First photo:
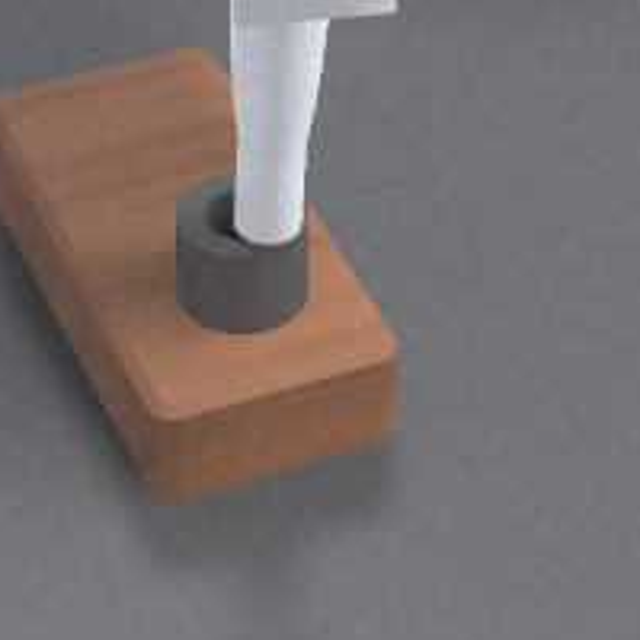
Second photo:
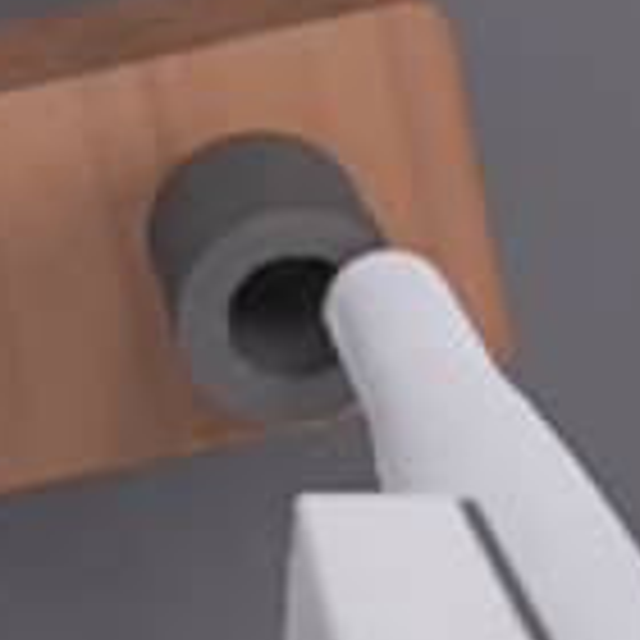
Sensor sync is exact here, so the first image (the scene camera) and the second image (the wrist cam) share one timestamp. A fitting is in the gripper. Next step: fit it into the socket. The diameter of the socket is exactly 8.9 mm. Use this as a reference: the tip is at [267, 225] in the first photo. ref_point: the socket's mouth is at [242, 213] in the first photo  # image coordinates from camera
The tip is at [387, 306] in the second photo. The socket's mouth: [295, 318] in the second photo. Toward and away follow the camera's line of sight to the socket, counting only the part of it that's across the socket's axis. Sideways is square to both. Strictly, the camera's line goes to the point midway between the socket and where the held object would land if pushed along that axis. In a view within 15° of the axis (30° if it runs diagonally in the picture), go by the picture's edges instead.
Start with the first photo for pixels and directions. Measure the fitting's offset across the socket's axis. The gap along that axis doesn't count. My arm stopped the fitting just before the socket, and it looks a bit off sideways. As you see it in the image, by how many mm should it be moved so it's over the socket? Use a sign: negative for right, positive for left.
+2.9 mm
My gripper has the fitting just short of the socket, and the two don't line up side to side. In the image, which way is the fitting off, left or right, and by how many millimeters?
Right, 2.9 mm
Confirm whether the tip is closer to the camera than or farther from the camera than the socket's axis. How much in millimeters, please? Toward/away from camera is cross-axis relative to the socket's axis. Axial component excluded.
4.8 mm closer
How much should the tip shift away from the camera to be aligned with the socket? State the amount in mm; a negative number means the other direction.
4.8
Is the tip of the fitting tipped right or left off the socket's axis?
Left
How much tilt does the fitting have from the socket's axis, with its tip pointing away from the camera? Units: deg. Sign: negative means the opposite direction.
-3.4
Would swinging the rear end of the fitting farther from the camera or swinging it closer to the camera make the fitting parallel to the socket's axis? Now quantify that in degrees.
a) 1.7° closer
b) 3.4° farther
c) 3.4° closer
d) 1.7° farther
c
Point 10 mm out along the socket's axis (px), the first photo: [241, 147]
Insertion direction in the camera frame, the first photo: [-0.02, 0.78, 0.62]
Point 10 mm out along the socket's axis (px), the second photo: [334, 403]
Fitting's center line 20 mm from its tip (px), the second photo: [473, 477]
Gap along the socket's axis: 2.4 mm
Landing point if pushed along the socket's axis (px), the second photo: [376, 288]
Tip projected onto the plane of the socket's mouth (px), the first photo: [267, 240]
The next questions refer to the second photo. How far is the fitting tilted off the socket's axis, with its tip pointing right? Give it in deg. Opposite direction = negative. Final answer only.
1.3
